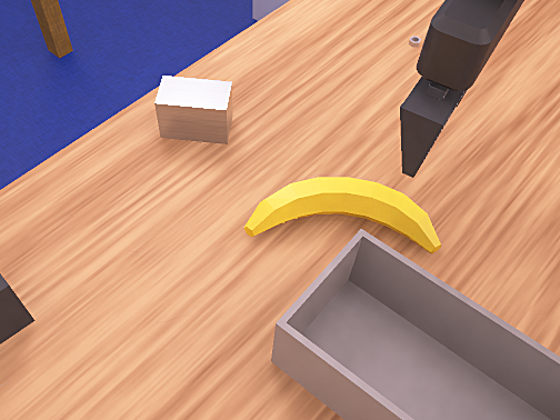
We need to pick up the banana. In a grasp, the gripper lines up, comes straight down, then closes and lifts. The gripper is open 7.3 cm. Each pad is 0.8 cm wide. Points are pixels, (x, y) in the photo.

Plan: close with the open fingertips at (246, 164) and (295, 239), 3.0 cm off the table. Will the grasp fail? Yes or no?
Yes
